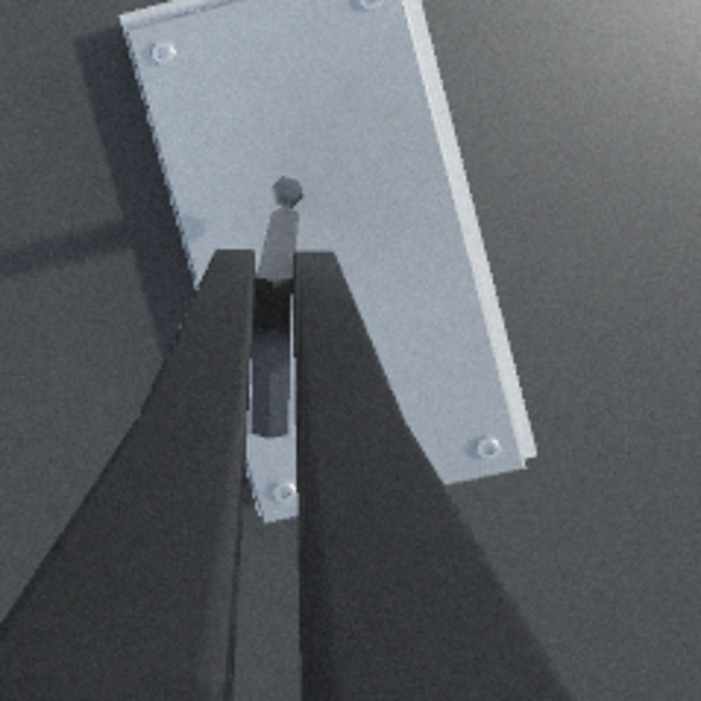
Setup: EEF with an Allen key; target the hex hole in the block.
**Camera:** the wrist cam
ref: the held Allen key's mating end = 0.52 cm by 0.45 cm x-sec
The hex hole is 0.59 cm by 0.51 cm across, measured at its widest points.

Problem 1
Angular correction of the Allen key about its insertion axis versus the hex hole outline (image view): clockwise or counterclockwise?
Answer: counterclockwise
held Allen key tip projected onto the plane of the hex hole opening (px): x=290, y=206

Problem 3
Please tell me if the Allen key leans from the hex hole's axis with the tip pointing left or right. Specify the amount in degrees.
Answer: 3 degrees left

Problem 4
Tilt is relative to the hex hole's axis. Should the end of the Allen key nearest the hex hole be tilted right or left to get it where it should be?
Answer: right
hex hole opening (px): x=287, y=192
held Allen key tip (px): x=285, y=220
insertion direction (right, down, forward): [0.09, -0.11, 0.99]
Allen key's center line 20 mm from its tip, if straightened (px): x=272, y=255

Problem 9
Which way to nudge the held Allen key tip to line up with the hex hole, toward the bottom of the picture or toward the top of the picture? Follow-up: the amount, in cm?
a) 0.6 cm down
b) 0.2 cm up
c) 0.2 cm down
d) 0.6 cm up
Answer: b

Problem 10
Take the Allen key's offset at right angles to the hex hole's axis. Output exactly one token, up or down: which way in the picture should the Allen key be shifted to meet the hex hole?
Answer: up
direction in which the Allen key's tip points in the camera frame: [0.03, -0.05, 1.00]
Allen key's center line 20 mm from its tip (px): x=280, y=247

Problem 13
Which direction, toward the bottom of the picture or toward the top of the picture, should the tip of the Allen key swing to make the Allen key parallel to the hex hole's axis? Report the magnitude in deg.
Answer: 3 degrees up

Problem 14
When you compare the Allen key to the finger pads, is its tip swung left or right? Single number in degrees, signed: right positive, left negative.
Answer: 2
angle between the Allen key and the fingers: 8 degrees

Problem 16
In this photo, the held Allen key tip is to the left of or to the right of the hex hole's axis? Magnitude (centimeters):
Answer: 0.1 cm right
